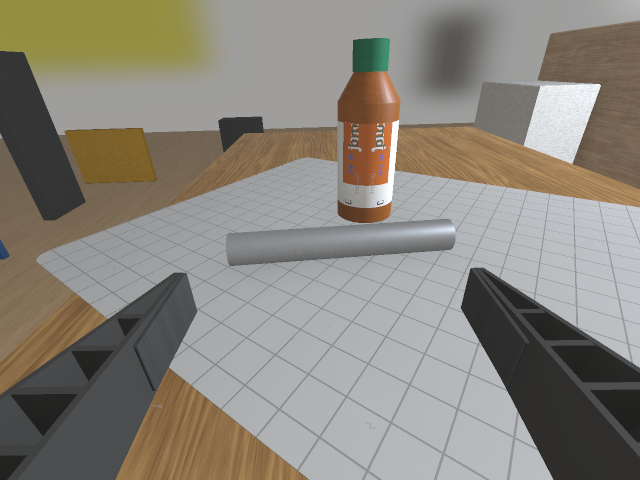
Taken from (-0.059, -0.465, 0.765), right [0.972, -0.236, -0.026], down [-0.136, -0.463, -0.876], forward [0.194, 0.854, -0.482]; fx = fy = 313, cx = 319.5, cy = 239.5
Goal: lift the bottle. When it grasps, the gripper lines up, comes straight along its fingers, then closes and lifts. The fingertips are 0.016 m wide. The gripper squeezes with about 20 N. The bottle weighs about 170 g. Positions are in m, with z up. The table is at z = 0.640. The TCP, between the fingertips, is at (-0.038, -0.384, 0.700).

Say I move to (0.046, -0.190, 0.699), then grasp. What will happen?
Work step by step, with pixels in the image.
Open fingertips: (312, 149) and (411, 147)
Their height above the table: 0.059 m
Way in: clear.
The fingers overlap it by 0.035 m from their tips.
Width at the pads: 0.050 m
Once gripped, the pads press on it head-on.
Weight: about 170 g
Center of mass: (366, 149)
The pads can hold that.
Answer: It's held firmly, and lifts cleanly.

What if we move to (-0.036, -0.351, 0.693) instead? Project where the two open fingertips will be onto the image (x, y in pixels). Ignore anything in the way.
(209, 259) and (417, 255)

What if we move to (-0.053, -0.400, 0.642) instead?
(181, 448) and (425, 447)

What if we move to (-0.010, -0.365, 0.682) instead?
(275, 287) and (486, 284)

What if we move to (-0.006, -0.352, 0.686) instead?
(280, 263) and (476, 259)

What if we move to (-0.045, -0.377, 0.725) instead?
(155, 220) and (446, 214)

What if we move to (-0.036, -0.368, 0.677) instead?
(216, 312) and (434, 309)
